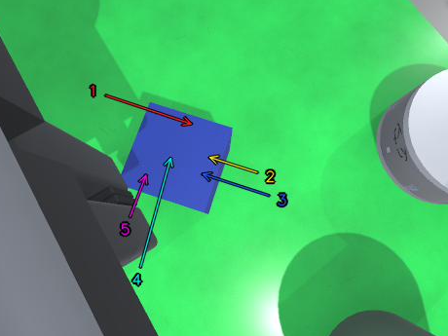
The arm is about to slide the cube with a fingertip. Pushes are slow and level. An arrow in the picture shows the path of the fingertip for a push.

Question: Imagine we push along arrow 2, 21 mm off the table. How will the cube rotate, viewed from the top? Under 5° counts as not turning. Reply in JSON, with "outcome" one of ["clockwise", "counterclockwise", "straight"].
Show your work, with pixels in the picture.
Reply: The push goes from (257, 172) to (209, 157).
In the picture, it goes mostly left.
The center of mass is at (182, 164).
The push's line passes above the center of mass.
Pushing left, above the center of mass, turns it counterclockwise.
Answer: {"outcome": "counterclockwise"}
